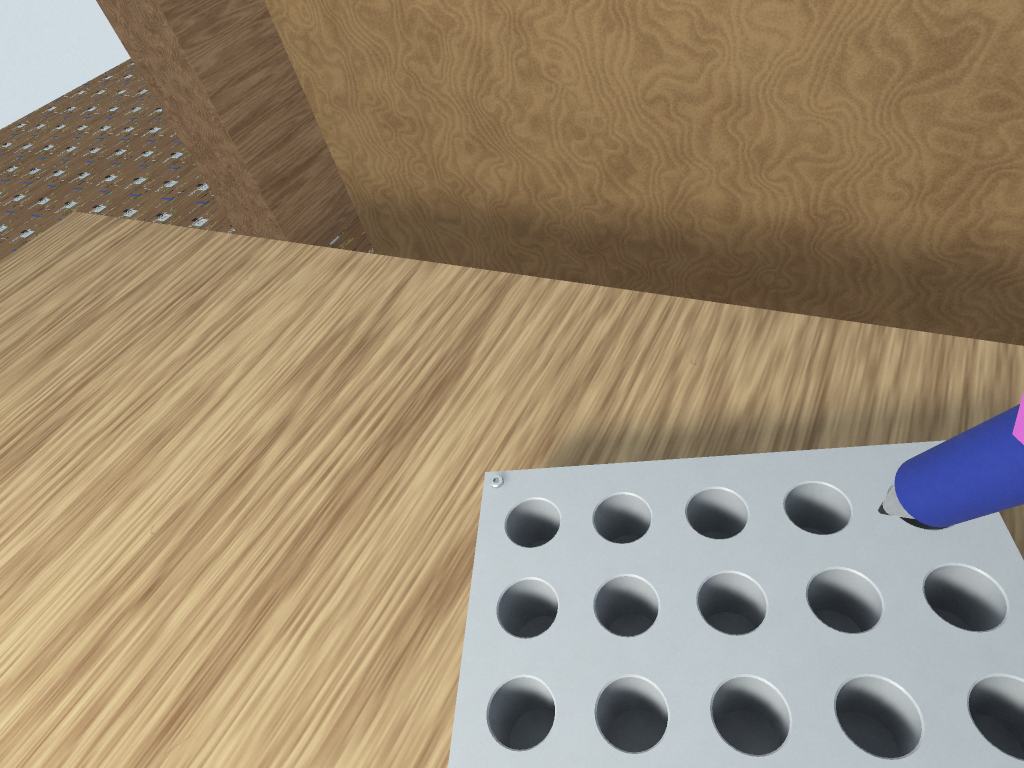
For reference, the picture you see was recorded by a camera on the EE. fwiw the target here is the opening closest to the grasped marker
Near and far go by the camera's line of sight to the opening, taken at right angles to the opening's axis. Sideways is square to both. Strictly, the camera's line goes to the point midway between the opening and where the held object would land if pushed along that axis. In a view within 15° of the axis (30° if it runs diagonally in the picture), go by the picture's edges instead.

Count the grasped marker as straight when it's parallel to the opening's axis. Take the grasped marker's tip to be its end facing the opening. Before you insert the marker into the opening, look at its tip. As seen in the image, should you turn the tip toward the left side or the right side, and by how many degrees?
The right side, 21 degrees
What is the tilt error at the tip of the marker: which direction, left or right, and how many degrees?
Left, 21°
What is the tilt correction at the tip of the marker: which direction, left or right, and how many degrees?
Right, 21°
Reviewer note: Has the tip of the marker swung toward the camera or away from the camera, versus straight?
The tip has swung 13° away from the camera.
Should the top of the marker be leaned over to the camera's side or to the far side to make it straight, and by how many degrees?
To the far side, 13 degrees.
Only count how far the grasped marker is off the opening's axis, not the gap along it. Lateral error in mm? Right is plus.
1.8 mm
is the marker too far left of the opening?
no
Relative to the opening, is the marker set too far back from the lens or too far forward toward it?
Too far back from the lens, 5.5 mm.
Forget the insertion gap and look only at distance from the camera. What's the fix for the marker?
Move it toward the camera.
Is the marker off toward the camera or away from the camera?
away from the camera
